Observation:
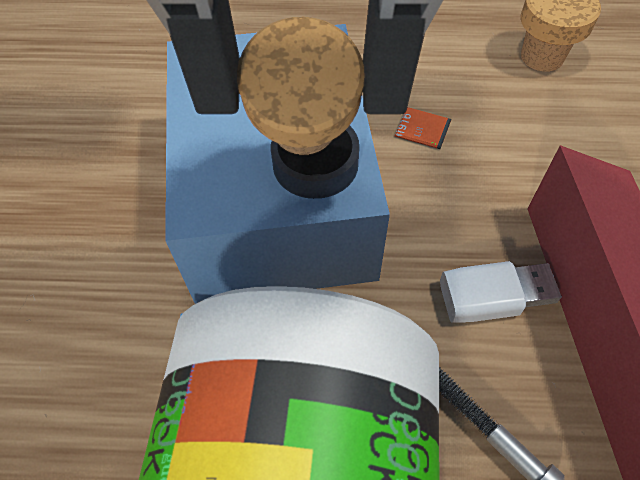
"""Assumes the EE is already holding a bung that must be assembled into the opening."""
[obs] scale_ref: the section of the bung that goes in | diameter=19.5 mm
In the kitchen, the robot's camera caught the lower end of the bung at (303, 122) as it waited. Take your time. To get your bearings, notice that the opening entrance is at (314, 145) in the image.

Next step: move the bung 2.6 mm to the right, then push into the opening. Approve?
Not yet. Tilt the bung's top 19° further from the camera, pivoting on its bottom. Then make that move, and guide it straight in.
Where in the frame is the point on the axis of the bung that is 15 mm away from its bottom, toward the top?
(302, 96)
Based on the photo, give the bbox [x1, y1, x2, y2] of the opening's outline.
[277, 117, 352, 175]
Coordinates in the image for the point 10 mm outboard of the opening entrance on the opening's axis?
(314, 119)
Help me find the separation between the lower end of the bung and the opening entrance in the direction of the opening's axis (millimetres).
9.1 mm
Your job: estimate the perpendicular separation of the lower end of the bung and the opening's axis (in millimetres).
2.6 mm
